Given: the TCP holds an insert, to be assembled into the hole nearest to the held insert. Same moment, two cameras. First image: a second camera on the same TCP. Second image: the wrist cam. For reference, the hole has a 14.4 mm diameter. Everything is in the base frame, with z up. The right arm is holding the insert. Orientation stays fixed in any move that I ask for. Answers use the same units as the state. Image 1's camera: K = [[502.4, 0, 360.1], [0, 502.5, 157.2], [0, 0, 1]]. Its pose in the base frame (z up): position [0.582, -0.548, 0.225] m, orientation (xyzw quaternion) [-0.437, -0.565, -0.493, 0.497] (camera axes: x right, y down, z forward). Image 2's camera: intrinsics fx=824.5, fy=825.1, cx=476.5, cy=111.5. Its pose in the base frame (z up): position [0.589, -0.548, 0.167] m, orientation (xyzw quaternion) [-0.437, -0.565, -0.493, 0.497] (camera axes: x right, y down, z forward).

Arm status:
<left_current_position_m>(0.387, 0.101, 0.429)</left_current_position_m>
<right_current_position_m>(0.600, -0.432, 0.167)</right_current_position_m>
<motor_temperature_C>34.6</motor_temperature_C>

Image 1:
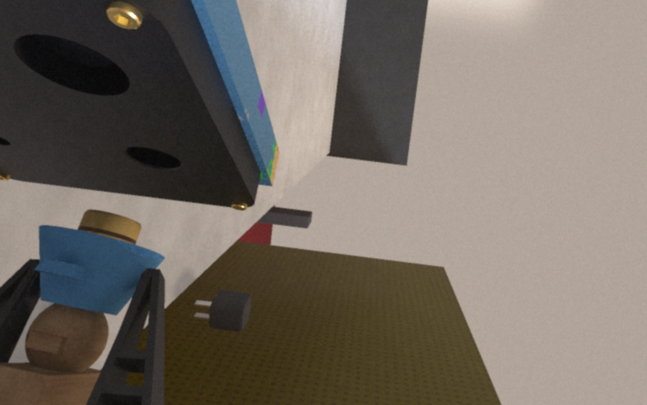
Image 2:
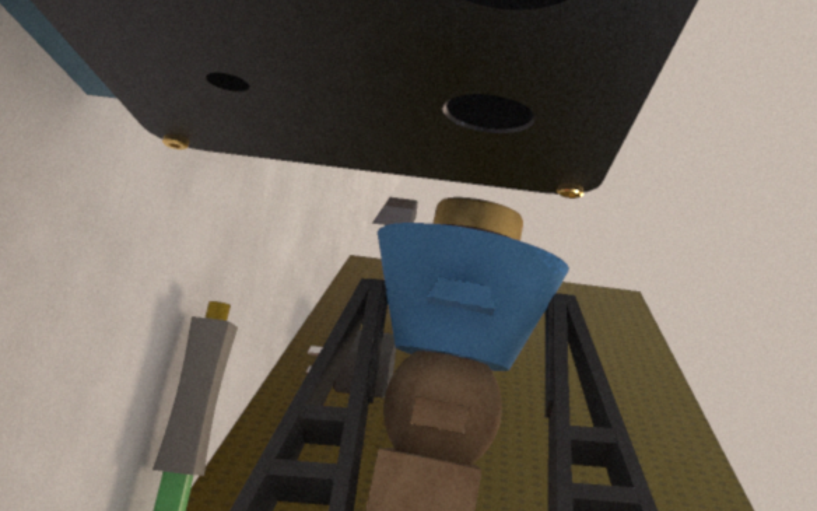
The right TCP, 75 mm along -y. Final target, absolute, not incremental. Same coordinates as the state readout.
(0.600, -0.507, 0.167)
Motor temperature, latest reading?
34.6 C
